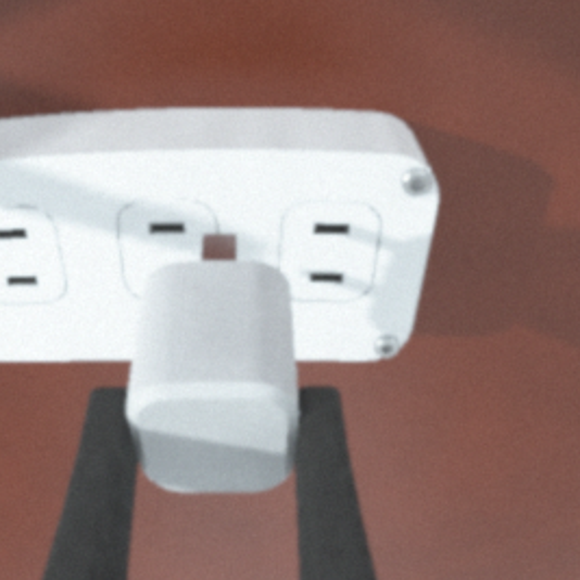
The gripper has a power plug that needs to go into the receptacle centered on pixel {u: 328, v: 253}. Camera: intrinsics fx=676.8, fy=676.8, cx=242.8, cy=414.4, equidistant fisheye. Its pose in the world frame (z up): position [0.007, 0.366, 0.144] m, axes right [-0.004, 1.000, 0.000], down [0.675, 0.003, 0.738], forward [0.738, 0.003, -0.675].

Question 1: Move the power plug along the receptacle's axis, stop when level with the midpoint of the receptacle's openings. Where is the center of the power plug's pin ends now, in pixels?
(222, 226)

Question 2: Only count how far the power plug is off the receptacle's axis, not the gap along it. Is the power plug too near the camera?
Yes

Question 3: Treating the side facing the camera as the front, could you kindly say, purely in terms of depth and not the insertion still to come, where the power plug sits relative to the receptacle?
In front of it

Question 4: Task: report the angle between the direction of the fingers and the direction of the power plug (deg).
0 degrees

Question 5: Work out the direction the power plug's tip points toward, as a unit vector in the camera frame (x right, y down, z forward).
[0.00, -0.82, 0.58]

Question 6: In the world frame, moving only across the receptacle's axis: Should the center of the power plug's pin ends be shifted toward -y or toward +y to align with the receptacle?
+y

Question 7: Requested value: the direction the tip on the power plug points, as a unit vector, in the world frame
[-0.12, 0.00, -0.99]

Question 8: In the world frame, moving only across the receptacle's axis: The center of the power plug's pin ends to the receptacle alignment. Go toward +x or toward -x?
+x

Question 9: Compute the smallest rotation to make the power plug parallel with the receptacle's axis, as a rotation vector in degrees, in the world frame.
[0, -7, 0]

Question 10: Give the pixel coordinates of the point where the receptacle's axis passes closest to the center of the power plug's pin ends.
(335, 289)

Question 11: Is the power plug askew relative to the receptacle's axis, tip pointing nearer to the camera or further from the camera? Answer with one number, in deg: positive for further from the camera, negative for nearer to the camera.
-7

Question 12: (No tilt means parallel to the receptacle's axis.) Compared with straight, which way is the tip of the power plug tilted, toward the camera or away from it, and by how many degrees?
Toward the camera, 7°

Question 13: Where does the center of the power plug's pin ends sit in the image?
(221, 260)

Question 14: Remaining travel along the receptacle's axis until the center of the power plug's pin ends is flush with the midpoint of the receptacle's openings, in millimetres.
13 mm
